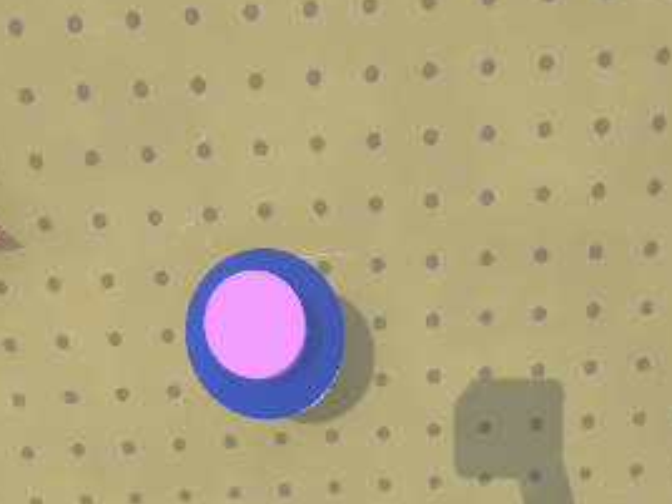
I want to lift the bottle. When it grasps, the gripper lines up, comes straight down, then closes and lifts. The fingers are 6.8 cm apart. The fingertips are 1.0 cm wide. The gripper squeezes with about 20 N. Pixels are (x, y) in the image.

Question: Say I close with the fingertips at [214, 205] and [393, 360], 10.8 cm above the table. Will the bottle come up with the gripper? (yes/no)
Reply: no
